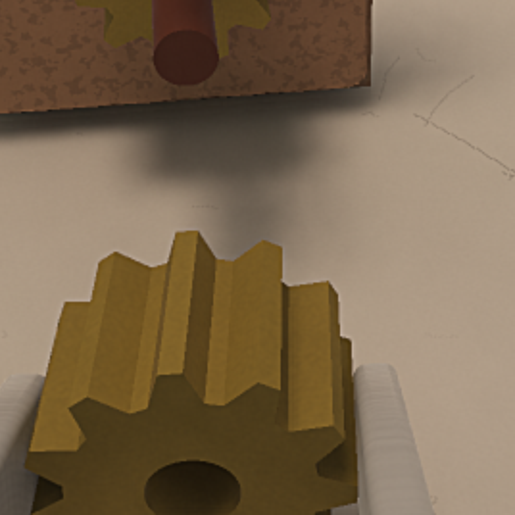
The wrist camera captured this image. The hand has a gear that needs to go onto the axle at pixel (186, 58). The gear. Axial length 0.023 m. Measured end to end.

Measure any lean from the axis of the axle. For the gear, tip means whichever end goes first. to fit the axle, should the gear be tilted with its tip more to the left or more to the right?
left
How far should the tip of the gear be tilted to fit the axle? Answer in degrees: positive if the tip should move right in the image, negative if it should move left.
-6°
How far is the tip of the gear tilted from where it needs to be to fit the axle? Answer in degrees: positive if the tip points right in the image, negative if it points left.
+6°
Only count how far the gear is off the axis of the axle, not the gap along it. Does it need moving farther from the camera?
No.
